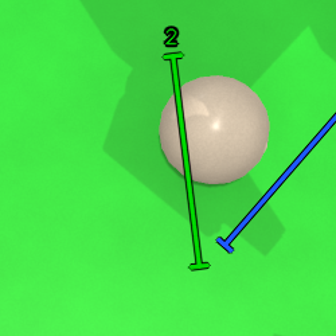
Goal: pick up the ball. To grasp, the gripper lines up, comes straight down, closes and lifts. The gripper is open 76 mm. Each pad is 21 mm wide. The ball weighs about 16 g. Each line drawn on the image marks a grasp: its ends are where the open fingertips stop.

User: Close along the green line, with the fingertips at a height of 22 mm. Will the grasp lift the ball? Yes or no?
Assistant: Yes
